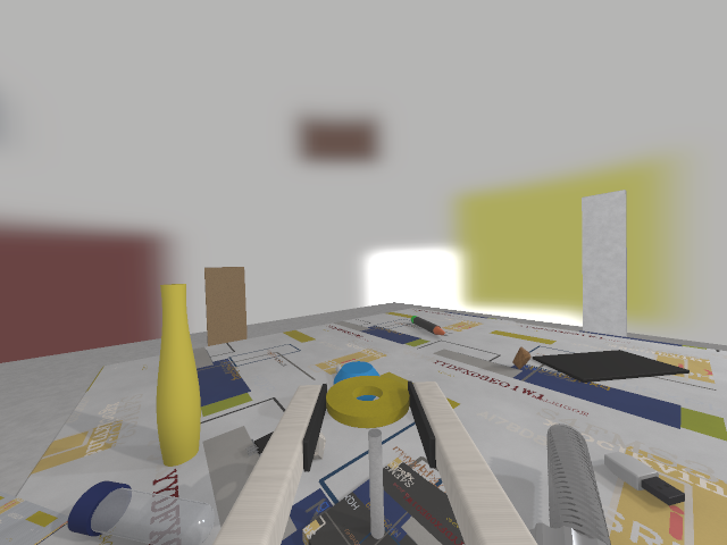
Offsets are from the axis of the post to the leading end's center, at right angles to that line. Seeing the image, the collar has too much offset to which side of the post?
The left
